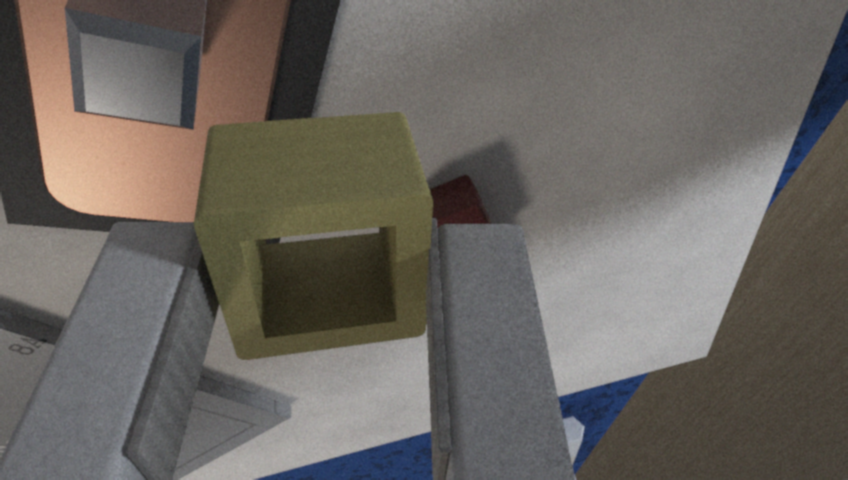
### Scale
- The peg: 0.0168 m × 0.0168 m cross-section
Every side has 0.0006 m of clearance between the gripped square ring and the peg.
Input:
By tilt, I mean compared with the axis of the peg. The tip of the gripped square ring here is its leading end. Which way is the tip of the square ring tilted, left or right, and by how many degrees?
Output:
Right, 2 degrees
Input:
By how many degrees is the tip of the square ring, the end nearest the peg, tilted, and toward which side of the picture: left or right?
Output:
2° to the right
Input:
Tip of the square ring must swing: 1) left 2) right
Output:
1
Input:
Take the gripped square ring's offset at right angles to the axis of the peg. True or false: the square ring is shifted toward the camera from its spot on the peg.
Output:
False
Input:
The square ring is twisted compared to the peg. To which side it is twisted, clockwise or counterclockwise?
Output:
Counterclockwise
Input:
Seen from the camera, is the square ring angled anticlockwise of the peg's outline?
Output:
Yes
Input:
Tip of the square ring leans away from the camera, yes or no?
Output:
Yes
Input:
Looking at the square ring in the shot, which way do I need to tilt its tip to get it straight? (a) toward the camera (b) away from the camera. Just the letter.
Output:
a
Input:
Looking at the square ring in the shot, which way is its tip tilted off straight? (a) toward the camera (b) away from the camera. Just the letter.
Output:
b
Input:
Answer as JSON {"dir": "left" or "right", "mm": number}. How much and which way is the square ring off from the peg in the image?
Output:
{"dir": "right", "mm": 26.4}
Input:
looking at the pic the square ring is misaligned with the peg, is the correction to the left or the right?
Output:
to the left
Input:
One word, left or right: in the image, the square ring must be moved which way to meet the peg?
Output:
left
